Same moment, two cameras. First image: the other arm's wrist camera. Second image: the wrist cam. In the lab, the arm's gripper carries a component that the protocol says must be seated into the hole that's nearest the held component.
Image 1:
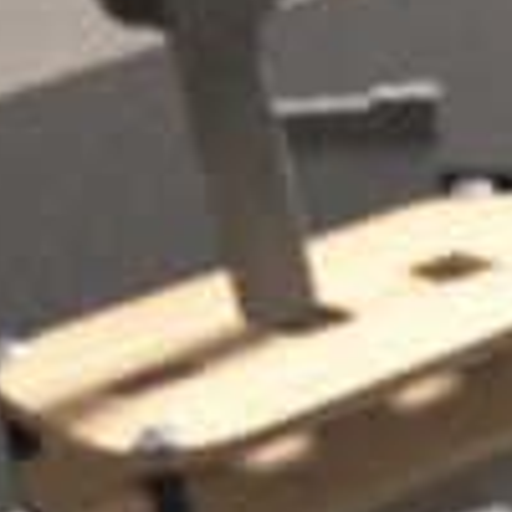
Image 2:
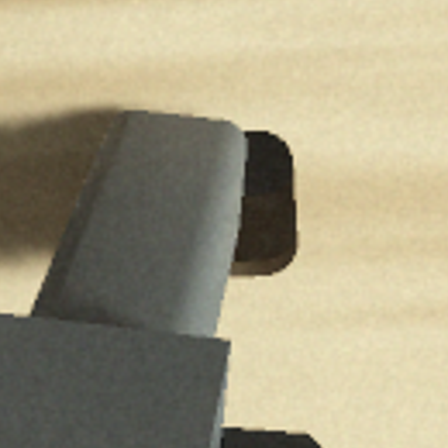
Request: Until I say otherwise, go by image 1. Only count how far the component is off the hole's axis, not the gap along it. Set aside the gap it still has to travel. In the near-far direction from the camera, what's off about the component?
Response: It's too far from the camera.
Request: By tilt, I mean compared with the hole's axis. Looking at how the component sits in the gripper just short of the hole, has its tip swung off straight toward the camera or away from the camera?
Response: Its tip has swung 2° away from the camera.
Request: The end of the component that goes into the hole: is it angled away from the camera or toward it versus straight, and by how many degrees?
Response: Away from the camera, 2°
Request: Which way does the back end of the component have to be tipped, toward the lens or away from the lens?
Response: Away from the lens
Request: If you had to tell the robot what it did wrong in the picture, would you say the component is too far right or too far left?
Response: I'd say it's too far left.
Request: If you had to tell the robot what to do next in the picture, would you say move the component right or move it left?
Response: I'd say move it right.
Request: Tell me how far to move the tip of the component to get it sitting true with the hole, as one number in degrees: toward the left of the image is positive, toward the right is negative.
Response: 4°
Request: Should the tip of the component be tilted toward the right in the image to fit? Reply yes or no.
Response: no
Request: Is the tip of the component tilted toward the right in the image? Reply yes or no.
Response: yes
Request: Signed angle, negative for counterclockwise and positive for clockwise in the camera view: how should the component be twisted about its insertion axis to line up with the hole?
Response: -9°
